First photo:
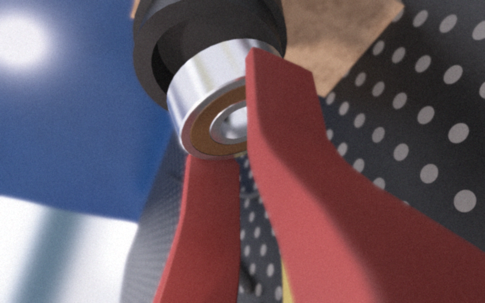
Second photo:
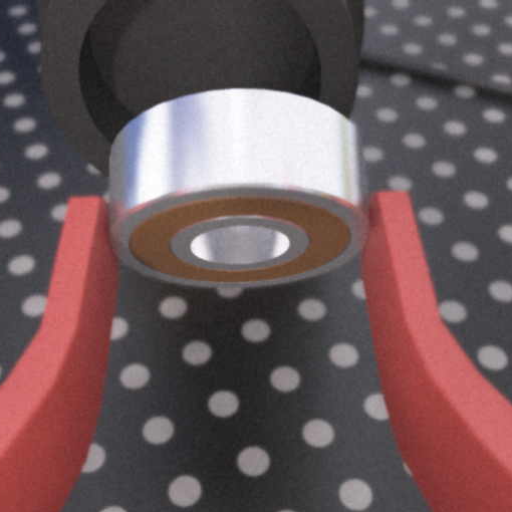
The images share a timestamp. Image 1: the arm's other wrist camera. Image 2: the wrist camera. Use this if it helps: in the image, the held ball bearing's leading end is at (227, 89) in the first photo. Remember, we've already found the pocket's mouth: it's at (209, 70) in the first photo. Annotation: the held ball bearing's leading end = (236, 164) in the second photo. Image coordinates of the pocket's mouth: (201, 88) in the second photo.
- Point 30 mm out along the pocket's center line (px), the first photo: (201, 169)
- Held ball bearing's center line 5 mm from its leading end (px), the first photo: (235, 106)
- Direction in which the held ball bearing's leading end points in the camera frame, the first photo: [-0.36, -0.80, 0.48]
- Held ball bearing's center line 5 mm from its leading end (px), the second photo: (238, 206)
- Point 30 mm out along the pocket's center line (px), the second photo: (192, 284)
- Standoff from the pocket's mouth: 10 mm
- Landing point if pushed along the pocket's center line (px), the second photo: (236, 112)
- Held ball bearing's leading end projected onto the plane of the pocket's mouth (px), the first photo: (228, 63)

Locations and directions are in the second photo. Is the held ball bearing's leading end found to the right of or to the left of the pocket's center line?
Right

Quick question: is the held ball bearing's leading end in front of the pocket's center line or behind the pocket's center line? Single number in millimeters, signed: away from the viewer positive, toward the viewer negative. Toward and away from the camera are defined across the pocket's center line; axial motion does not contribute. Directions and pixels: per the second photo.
3

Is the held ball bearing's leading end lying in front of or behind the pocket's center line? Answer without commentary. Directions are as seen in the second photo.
Behind

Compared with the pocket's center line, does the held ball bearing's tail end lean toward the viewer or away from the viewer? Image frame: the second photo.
Away

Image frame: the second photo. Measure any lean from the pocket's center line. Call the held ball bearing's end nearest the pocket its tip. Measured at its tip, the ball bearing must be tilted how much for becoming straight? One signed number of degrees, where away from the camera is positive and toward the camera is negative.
+22°

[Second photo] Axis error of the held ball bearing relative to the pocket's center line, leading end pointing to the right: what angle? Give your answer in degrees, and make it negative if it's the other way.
-2

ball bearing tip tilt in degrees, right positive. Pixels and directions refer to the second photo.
-2

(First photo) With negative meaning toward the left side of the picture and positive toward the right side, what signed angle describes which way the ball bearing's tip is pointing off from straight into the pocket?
-21°
